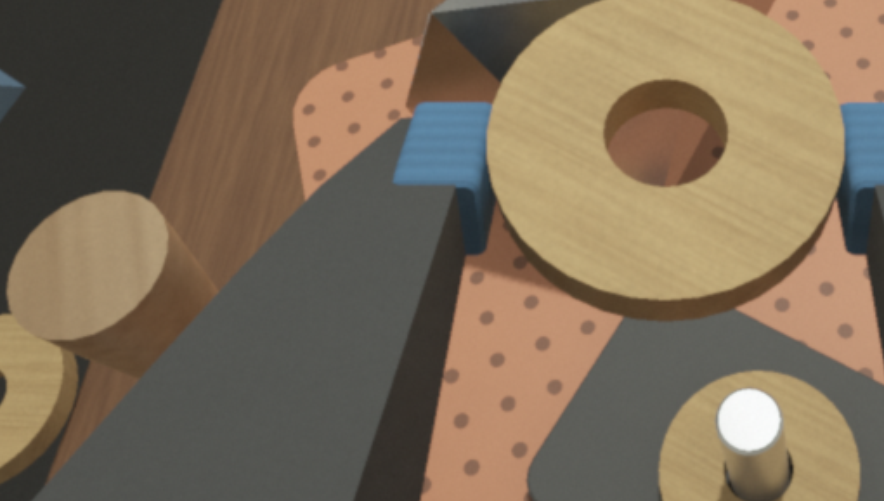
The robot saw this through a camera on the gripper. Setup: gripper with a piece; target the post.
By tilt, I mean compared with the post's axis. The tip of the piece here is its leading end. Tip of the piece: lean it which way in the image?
Right

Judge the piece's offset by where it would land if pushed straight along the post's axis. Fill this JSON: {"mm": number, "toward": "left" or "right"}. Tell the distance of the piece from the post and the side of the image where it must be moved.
{"mm": 3, "toward": "right"}

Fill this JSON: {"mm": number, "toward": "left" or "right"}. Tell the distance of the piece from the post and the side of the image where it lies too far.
{"mm": 3, "toward": "left"}

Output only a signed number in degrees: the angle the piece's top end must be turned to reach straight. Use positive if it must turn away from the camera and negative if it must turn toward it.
3

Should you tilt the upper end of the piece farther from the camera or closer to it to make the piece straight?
farther

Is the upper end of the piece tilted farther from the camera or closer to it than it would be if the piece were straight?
closer

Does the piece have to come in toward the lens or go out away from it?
in
